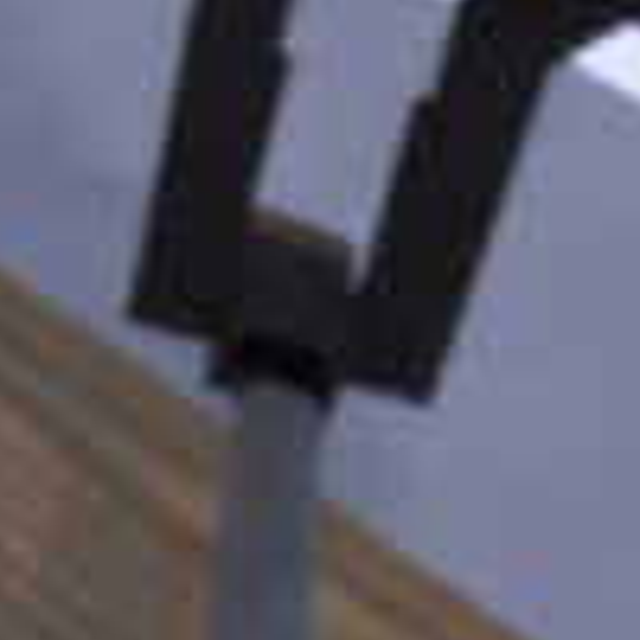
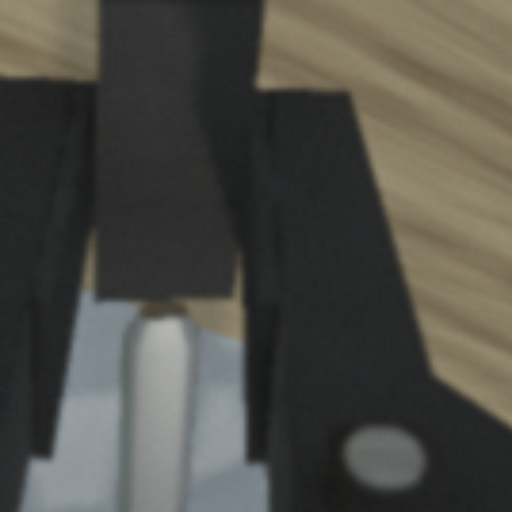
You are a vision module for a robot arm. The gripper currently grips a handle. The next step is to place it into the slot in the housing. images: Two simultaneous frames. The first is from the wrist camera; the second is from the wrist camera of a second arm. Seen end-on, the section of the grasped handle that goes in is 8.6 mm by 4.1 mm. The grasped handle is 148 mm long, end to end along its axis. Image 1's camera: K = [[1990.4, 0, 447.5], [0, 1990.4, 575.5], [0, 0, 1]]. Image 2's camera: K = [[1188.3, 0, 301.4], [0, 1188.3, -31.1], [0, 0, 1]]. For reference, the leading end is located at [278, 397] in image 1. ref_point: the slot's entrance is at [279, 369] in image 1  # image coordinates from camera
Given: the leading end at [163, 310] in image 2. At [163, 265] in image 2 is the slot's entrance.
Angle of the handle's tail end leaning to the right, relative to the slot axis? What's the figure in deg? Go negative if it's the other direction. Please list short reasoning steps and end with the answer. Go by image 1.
Leading end at [278, 397]
50 mm back along its center line: [264, 592]
If it were straight, that would be at [262, 593]
The difference has a component of 2.7 px to the right
At about 12.62 px/mm, that's 2.7 / 12.62 = 0.2 mm
Its tail end leans asin(0.2 / 50) = 0° that way
=> 0

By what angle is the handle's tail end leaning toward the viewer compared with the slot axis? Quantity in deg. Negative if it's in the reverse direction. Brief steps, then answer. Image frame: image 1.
If it were straight, the handle would be seen about 18° from end-on
It's seen about 18° from end-on
Its tail end leans 18 - 18 = 0°
=> 0

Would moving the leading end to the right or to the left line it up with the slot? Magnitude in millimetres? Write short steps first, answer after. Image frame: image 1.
Leading end at [278, 397], slot at [279, 369]
Gap along the axis ≈ 7.5 mm
Pushed straight in, it lands at [280, 375]
Its miss has a component of 1.9 px to the right
Scale that way ≈ 9.47 px/mm
Offset = 1.9 / 9.47 = 0.2 mm
=> 0.2 mm left

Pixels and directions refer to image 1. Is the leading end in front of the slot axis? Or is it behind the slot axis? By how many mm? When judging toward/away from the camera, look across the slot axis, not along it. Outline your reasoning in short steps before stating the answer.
Image 1: leading end at [278, 397], slot at [279, 369]
Image 2: leading end at [163, 310], slot at [163, 265]
Let g be the gap along the axis, d the offset away from image 1's camera, and s the offset to the right in image 1
s ≈ 0.2 mm
In image 1 it looks 2.9 mm out along the axis: 0.3 g + 0.95 d = 2.9
In image 2 it looks 4.7 mm out along the axis: 0.69 g - 0.71 d + 0.15 s = 4.7
Solving: g = 7.5 mm, d = 0.7 mm
=> 0.7 mm behind
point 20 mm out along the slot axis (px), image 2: [155, 392]
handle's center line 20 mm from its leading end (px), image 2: [156, 430]
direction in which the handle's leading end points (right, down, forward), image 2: [0.10, -0.84, -0.53]
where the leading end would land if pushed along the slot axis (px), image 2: [166, 260]
